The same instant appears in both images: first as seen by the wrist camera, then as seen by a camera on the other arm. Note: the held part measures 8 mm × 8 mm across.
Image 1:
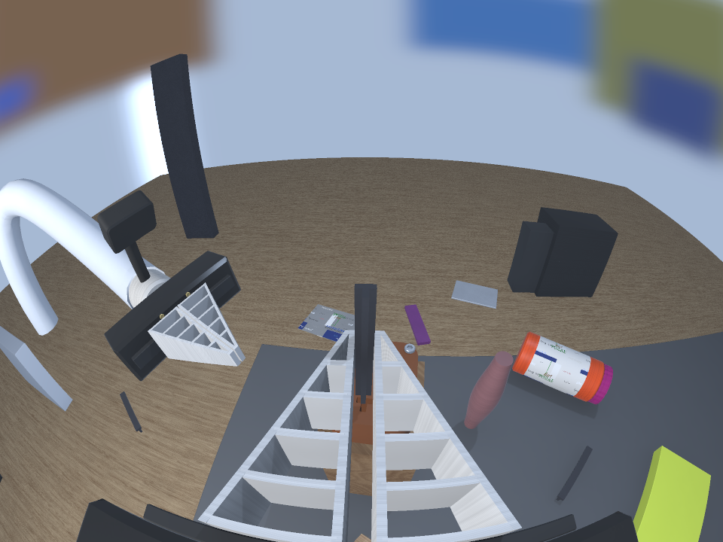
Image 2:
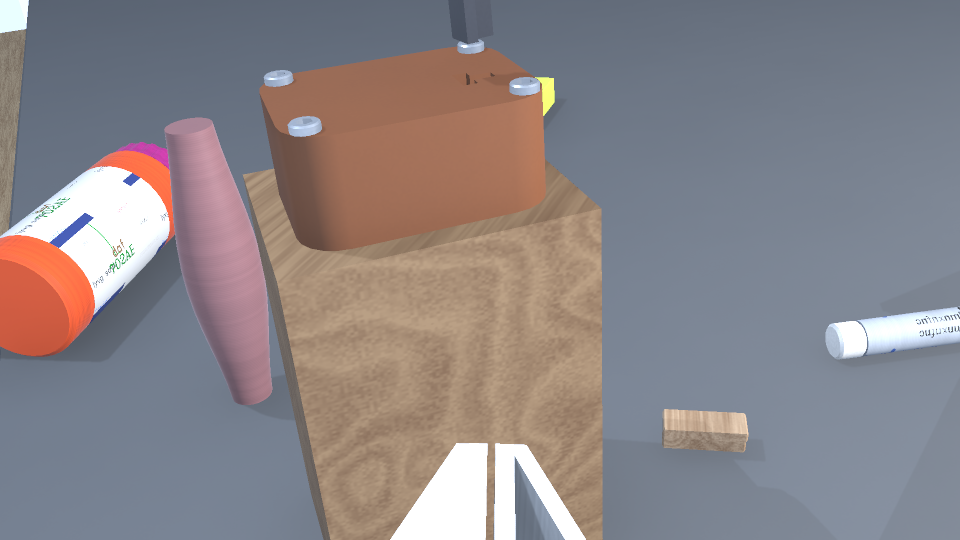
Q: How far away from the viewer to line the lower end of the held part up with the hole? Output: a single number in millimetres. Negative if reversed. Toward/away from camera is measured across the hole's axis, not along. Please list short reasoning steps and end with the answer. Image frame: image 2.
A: Image 2: lower end at (475, 37), hole at (475, 77)
Image 1: lower end at (363, 397), hole at (363, 404)
Let g be the gap along the axis, d the offset away from image 2's camera, and s the offset to the right in image 2
s ≈ 0.8 mm
In image 2 it looks 8.9 mm out along the axis: 0.95 g + 0.3 d = 8.9
In image 1 it looks -0.1 mm across the axis (right is positive): 0.87 d - 0.49 s = -0.1
Solving: g = 9.3 mm, d = 0.3 mm
Final answer: -0.3

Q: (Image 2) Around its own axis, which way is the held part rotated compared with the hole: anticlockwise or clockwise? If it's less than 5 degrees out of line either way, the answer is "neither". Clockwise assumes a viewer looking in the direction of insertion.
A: anticlockwise

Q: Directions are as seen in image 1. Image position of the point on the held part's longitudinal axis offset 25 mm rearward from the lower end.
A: (364, 367)

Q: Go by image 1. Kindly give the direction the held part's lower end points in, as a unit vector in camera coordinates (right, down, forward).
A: [-0.01, 0.83, 0.56]

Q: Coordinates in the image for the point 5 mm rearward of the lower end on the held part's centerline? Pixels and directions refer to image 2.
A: (473, 15)

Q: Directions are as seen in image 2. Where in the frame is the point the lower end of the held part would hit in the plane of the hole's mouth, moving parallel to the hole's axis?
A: (478, 76)

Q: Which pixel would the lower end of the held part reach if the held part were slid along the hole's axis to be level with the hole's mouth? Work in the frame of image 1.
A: (363, 406)
